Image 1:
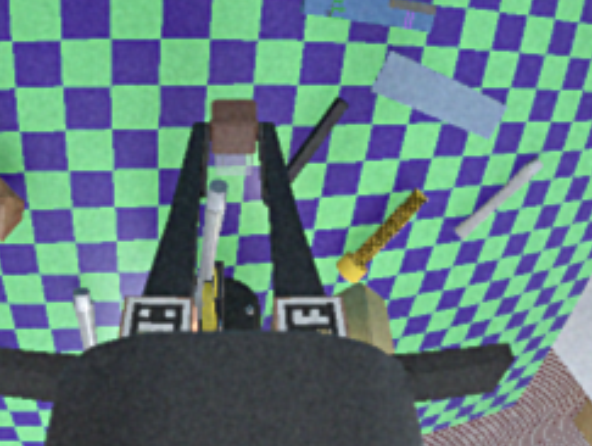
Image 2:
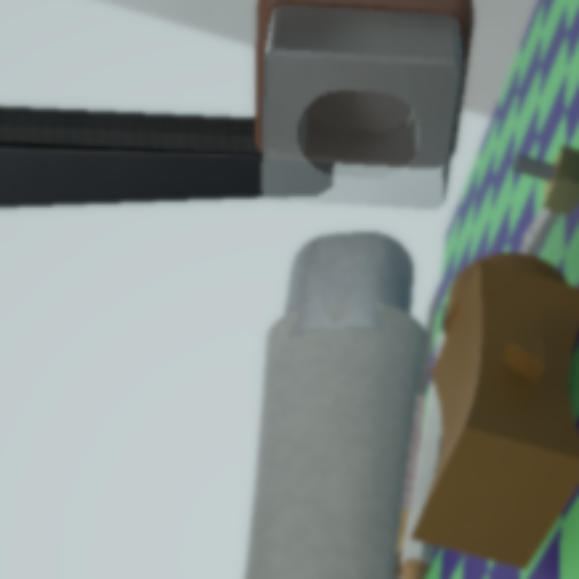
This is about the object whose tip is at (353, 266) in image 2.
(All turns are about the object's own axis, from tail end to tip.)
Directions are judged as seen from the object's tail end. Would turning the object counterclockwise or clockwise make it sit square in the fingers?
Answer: Clockwise
